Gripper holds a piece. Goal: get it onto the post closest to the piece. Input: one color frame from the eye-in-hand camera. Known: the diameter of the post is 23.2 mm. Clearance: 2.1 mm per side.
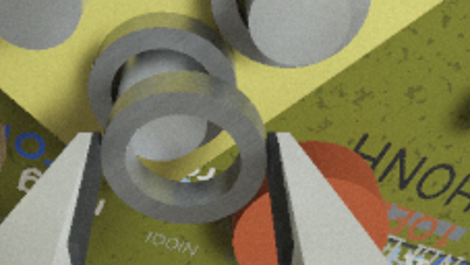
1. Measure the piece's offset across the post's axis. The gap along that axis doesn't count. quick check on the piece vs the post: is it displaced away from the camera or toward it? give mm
away from the camera, 4 mm
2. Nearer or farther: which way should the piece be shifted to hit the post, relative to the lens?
Nearer
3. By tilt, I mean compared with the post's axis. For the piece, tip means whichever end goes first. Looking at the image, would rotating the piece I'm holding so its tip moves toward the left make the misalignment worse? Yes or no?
No
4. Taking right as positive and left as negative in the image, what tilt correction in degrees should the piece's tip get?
-3°
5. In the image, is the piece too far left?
No
